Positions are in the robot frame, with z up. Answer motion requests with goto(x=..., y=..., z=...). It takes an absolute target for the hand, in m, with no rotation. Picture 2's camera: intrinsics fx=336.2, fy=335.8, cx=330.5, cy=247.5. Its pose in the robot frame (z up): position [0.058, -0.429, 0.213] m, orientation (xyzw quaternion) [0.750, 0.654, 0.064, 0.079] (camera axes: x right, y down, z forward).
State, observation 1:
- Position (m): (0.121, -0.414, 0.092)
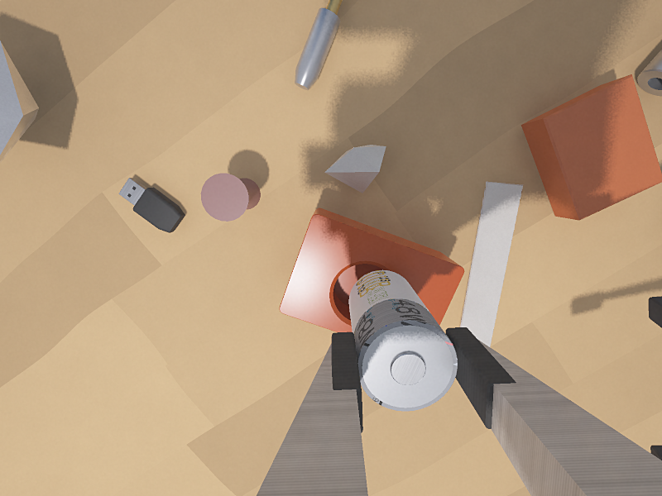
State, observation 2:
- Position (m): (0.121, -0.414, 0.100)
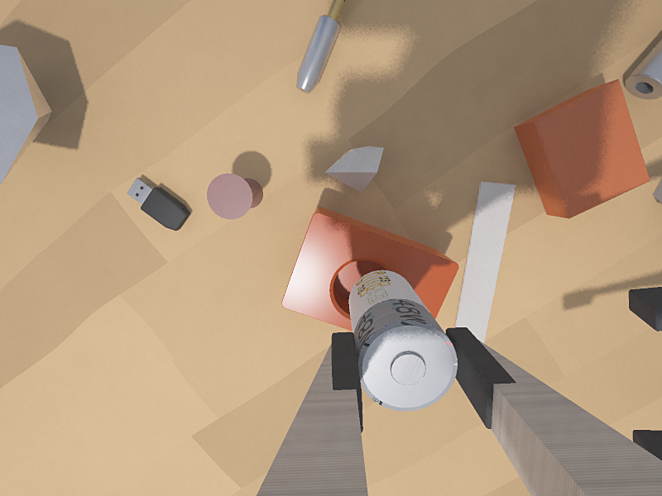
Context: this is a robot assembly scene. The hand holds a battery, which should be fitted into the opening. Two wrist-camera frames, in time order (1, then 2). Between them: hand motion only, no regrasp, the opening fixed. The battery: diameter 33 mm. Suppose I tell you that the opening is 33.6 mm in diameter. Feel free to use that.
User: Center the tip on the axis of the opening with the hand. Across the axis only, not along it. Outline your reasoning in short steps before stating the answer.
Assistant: Now at (0.121, -0.414, 0.100)
Move by (-0.001, -0.008, 0.000)
x: 0.121 - 0.001 = 0.120
y: -0.414 - 0.008 = -0.422
z: 0.100 + 0.000 = 0.100
Answer: goto(x=0.120, y=-0.422, z=0.100)
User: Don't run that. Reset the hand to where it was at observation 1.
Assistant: goto(x=0.121, y=-0.414, z=0.092)
